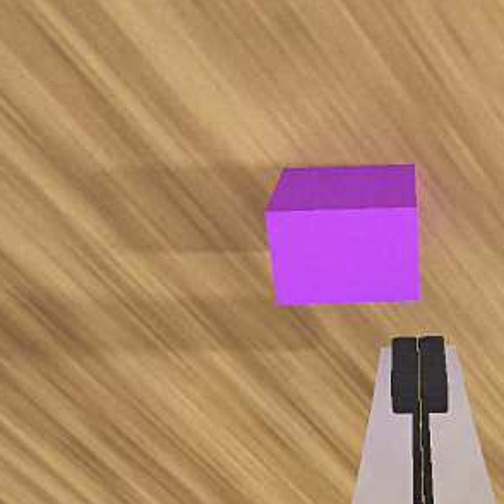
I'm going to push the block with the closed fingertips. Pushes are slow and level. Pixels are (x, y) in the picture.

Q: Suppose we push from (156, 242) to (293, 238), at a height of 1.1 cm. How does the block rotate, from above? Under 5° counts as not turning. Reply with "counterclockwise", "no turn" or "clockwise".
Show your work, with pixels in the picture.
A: In the picture, it goes mostly right.
The center of mass is at (348, 231). Projected to the push's height, it's at (347, 236).
The push's line passes through the center of mass.
Pushing right, through the center of mass, slides it with almost no turn.
Answer: no turn
